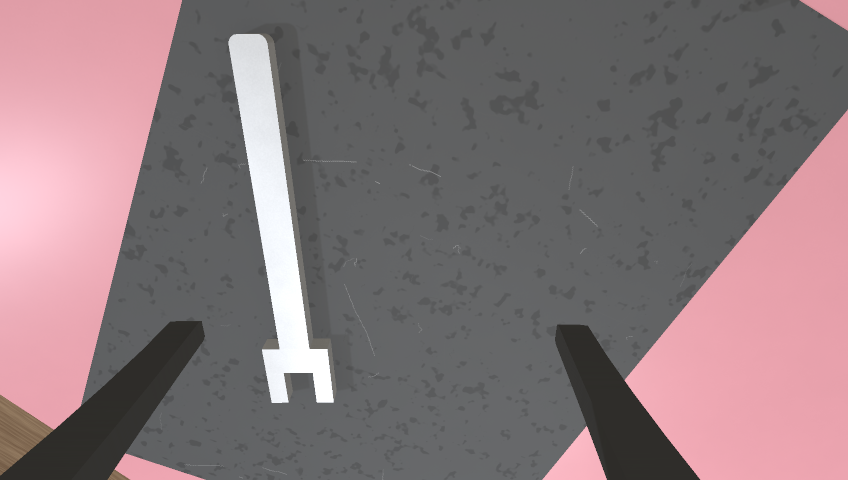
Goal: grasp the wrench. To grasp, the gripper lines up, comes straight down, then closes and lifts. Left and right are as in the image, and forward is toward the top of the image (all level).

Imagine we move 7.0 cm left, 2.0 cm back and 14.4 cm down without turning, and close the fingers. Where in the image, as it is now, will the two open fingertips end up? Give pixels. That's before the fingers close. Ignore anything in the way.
[194, 194] and [339, 195]

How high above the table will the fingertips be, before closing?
0.5 cm

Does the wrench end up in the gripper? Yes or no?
Yes
